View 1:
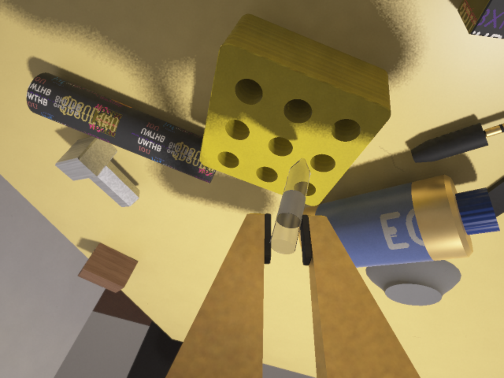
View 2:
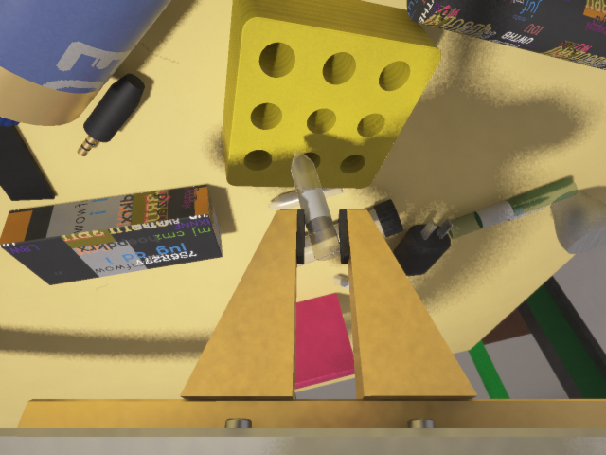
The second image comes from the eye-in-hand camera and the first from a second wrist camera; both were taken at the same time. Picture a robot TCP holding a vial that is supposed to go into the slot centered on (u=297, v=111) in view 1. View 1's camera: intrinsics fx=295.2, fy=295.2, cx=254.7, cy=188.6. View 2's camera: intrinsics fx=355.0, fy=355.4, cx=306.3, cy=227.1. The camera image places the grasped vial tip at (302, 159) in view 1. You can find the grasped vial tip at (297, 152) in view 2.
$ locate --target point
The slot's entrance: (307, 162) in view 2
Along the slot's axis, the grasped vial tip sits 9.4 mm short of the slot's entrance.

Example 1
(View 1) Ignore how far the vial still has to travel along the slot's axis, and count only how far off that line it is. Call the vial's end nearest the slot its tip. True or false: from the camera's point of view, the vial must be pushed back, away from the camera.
False
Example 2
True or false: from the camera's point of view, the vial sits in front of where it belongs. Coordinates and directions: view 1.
False
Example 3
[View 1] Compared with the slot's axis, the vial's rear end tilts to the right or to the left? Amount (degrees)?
1° left
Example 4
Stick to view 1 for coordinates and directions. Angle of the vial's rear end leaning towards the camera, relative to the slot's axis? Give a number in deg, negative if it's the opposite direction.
2
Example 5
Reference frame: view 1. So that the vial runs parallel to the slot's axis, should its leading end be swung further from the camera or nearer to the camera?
nearer
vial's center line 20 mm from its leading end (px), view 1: (294, 197)
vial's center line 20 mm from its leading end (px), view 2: (311, 197)
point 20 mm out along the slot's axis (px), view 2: (318, 200)
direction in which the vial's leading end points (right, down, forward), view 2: [-0.23, -0.82, 0.53]
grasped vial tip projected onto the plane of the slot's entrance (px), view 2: (292, 134)
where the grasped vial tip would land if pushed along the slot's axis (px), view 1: (305, 144)
